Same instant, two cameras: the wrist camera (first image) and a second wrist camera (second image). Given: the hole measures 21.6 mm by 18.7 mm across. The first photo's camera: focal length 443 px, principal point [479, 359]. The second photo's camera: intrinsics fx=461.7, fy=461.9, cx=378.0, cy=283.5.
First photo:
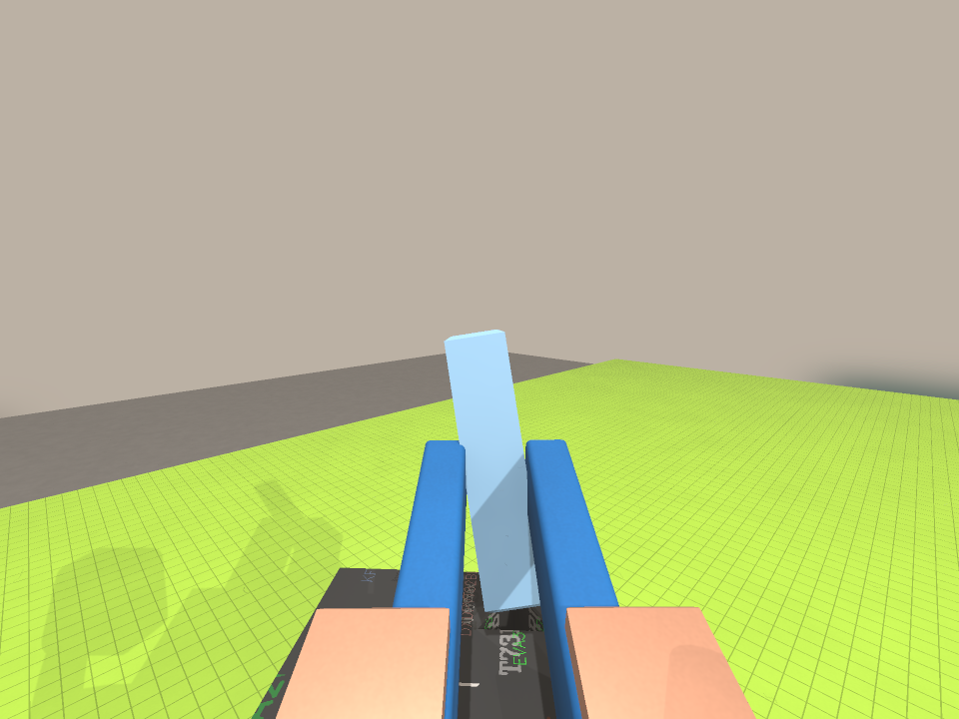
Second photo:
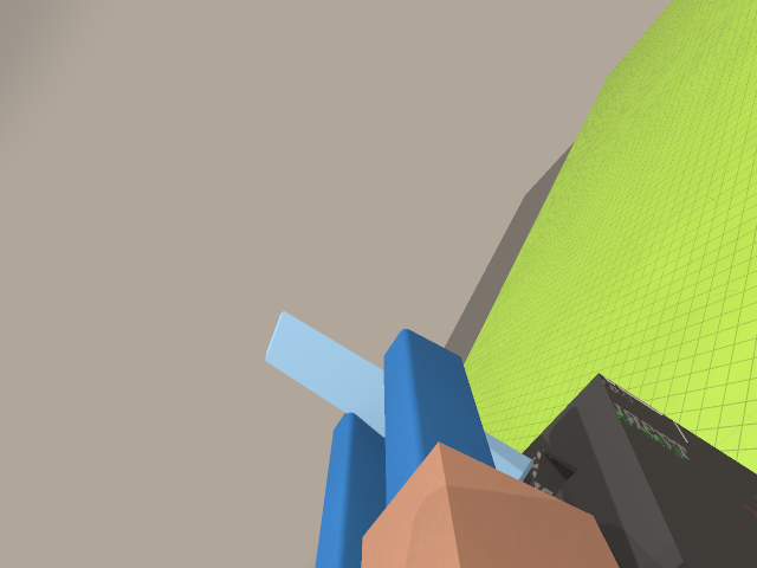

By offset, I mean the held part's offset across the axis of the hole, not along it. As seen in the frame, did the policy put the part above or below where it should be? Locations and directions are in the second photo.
Below
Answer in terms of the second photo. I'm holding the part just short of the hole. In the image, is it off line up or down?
down
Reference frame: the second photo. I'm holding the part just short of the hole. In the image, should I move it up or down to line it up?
up
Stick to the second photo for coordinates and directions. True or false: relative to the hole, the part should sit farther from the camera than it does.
True
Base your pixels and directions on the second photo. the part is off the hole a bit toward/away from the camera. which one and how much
toward, 5.0 mm
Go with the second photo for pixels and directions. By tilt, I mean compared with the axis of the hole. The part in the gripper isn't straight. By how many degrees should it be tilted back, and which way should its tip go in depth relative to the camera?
15°, tip away from the camera
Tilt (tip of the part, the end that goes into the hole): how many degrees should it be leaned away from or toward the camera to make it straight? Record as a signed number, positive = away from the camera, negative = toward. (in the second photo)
15°
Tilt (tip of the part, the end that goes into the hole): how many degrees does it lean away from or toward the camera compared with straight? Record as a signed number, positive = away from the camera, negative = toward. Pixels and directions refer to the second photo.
-15°
